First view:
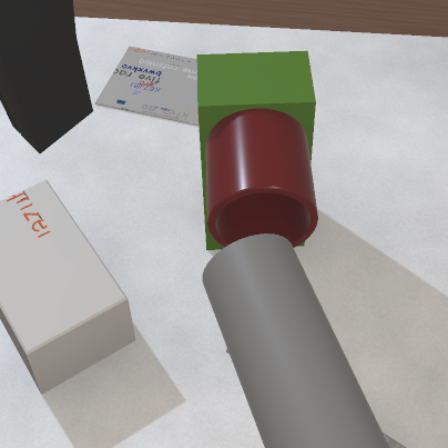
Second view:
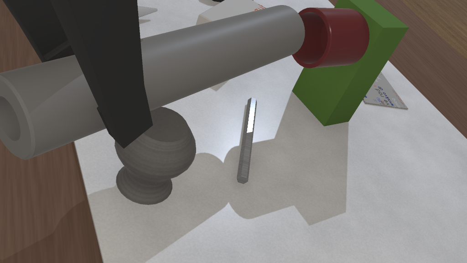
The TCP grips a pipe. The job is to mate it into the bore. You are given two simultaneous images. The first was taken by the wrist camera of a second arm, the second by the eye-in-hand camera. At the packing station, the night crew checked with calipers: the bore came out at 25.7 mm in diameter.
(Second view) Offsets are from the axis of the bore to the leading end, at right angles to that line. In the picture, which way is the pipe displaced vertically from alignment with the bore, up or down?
Up
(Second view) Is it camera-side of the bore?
No.
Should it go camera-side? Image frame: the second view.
Yes.
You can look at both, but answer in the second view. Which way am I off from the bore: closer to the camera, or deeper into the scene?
Deeper into the scene.
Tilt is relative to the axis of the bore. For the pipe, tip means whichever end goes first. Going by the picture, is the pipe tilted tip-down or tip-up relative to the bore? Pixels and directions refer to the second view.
tip-up
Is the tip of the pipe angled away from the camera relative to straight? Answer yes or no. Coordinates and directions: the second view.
yes
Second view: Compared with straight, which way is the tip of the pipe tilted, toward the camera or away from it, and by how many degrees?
Away from the camera, 14°
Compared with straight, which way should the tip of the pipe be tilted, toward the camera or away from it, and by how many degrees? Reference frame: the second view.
Toward the camera, 14°
